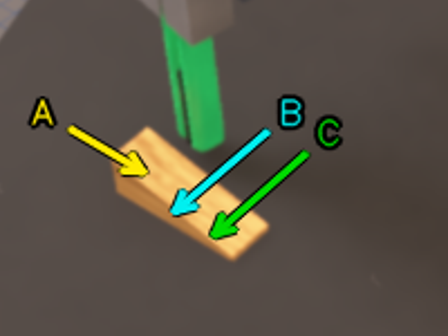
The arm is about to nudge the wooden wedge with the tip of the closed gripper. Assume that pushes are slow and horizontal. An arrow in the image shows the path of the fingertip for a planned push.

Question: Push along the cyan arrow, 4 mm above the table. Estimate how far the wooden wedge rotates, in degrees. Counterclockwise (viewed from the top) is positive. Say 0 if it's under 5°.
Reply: -26
